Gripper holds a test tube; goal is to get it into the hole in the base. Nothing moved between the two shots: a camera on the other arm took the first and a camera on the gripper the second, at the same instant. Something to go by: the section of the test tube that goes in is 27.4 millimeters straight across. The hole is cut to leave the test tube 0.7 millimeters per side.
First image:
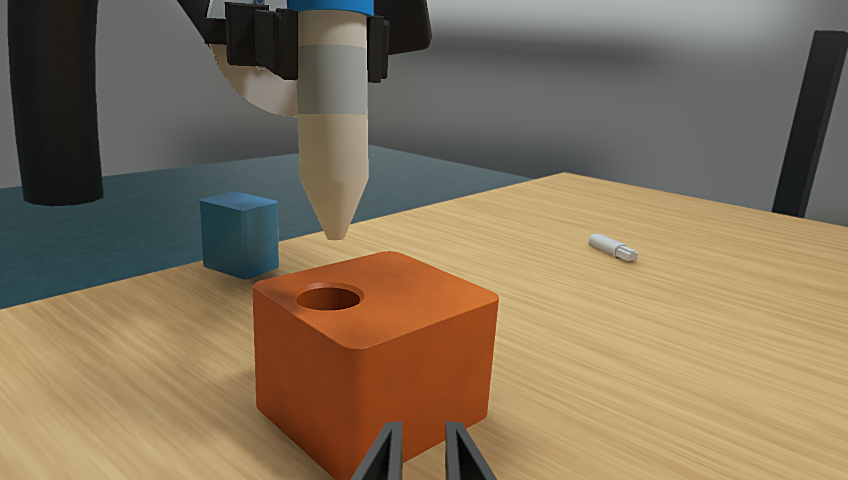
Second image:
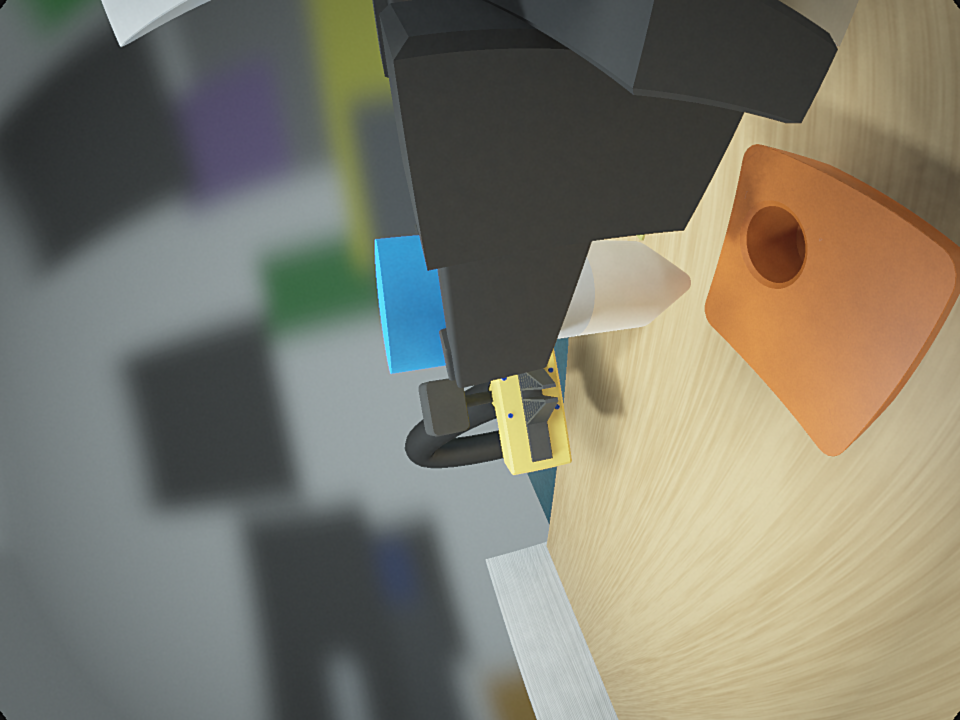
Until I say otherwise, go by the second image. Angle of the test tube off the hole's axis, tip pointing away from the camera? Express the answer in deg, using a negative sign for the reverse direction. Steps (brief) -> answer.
If it were straight, the test tube would be seen about 48° from end-on
It's seen about 41° from end-on
Its tail end leans 48 - 41 = 7° nearer to the camera, so its tip points further from the camera
Answer: 7
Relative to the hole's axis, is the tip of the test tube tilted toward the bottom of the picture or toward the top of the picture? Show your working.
Tip at x=683, y=282
50 mm back along its center line: x=566, y=288
If it were straight, that would be at x=559, y=303
The difference has a component of 14.0 px toward the top of the picture
At about 3.44 px/mm, that's 14.0 / 3.44 = 4.1 mm
Its tail end leans asin(4.1 / 50) = 5° that way, so its tip points toward the bottom of the picture
Answer: down
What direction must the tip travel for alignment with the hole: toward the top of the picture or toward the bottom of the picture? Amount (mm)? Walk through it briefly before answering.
Tip at x=683, y=282, hole at x=771, y=244
Gap along the axis ≈ 34.1 mm
Pushed straight in, it lands at x=741, y=273
Its miss has a component of 25.7 px toward the bottom of the picture
Scale that way ≈ 2.6 px/mm
Offset = 25.7 / 2.6 = 9.9 mm
Answer: up, 9.9 mm
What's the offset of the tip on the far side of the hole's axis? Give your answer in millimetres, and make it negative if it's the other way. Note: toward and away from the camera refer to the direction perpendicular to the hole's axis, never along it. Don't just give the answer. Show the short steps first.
The second image: tip at x=683, y=282, hole at x=771, y=244
The first image: tip at x=335, y=238, hole at x=328, y=295
Let g be the gap along the axis, d the offset away from the second image's camera, and s the offset downward in the second image
s ≈ 9.9 mm
In the second image it looks 33.6 mm out along the axis: 0.56 g + 0.83 d - 0.05 s = 33.6
In the first image it looks 23.2 mm out along the axis: 0.92 g - 0.37 d - 0.14 s = 23.2
Solving: g = 34.0 mm, d = 18.1 mm
Answer: 18.1
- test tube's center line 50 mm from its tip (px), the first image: x=332, y=114
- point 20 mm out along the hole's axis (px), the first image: x=328, y=254
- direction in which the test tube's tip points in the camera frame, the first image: [0.00, 0.98, 0.17]
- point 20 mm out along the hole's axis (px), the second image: x=741, y=246
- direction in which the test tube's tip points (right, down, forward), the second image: [0.95, -0.14, 0.28]
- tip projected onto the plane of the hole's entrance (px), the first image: x=334, y=314
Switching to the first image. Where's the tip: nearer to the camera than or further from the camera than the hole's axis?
nearer
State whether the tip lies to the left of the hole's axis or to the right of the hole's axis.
right
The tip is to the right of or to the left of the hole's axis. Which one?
right
